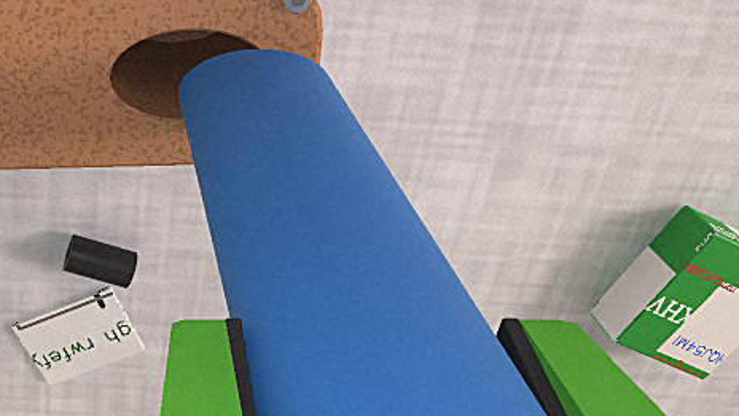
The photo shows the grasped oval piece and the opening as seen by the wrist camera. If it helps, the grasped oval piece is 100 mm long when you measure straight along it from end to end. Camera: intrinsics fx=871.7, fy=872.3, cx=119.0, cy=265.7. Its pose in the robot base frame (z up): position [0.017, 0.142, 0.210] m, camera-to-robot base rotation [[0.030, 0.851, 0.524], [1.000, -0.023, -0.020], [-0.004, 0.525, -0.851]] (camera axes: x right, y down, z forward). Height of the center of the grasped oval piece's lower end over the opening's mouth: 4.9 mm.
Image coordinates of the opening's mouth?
(189,76)

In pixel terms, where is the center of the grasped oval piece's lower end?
(255,91)

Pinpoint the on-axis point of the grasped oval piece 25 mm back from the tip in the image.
(280,150)

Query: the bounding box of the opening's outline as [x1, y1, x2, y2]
[110, 30, 267, 119]

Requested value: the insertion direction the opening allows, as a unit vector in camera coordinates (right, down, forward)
[0.00, -0.52, 0.85]

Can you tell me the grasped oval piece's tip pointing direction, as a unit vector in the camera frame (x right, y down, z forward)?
[-0.03, -0.55, 0.84]

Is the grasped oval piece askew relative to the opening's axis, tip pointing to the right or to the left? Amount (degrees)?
2 degrees left

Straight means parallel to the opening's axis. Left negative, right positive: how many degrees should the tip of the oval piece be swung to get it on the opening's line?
2°

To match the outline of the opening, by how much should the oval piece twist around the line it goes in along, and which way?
Anticlockwise, 2°.

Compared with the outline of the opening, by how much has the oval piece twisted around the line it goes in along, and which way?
Clockwise, 2°.

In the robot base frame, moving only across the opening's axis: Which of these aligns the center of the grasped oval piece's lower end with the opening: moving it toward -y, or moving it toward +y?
-y

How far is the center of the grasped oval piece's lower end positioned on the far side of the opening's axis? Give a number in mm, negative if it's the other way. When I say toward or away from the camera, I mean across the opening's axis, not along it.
+4.7

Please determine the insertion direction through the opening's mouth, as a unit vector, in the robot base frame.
[0.00, 0.00, -1.00]

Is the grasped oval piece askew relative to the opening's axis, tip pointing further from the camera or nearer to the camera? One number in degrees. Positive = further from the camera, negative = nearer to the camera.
-2

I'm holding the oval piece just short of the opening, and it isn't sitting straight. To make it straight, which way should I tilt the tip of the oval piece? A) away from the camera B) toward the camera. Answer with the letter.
A

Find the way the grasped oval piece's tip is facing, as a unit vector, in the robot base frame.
[-0.03, -0.04, -1.00]

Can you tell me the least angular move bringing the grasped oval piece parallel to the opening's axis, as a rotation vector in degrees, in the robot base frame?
[2, -2, 0]

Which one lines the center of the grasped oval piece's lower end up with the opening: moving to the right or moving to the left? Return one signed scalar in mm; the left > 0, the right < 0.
+11.0

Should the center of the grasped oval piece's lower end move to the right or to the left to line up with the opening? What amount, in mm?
11.0 mm left

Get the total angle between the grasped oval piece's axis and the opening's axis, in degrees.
3
